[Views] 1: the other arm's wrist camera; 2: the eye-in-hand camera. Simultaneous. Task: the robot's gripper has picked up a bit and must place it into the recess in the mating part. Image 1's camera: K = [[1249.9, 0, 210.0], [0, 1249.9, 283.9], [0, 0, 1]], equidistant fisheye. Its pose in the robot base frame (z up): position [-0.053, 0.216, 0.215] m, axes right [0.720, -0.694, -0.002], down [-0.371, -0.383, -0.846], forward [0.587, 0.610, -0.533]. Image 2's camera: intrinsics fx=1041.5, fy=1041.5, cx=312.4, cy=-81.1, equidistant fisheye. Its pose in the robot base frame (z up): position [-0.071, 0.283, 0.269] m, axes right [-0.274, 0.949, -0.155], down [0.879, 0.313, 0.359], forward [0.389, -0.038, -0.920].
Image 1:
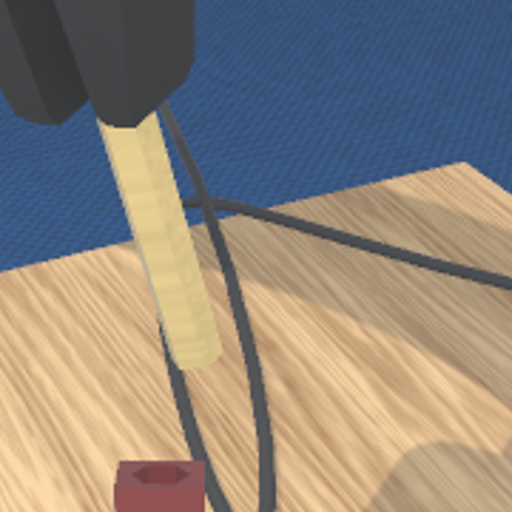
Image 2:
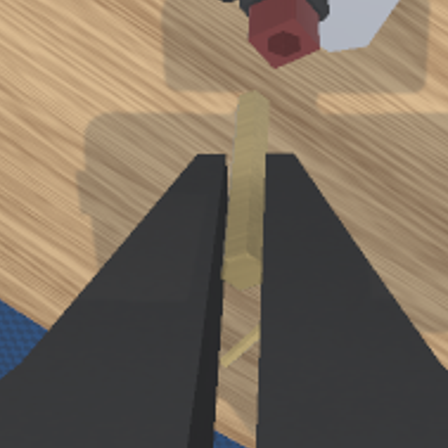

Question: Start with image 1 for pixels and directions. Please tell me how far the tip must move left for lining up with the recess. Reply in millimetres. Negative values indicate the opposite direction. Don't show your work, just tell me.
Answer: 3.3
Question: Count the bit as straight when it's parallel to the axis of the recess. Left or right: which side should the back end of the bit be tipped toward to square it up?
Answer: Right
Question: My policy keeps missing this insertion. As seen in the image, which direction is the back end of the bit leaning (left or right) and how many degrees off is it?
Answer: Left, 14 degrees
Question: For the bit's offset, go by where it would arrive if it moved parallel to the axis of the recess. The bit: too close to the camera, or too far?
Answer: Too close
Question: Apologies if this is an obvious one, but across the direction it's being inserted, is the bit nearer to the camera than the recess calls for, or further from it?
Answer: nearer
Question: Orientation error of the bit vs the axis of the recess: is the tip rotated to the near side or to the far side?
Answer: Far side
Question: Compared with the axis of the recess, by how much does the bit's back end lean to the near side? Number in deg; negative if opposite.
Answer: 21
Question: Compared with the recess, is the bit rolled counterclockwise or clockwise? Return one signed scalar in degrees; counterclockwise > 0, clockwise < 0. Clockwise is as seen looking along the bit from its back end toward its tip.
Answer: -12
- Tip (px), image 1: (197, 356)
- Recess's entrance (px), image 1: (160, 474)
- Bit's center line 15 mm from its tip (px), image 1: (152, 204)
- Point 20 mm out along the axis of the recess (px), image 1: (158, 251)
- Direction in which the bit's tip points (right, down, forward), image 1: [0.23, 0.81, 0.54]
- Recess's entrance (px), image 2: (284, 44)
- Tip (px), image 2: (252, 104)
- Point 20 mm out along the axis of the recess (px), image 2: (283, 156)
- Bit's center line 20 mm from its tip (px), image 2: (248, 175)
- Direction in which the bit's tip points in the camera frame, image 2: [-0.03, -0.23, 0.97]
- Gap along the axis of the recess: 11.5 mm
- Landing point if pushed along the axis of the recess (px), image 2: (254, 43)
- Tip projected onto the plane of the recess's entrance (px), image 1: (198, 484)
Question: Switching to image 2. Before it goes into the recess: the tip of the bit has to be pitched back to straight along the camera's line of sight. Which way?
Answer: Toward the lens
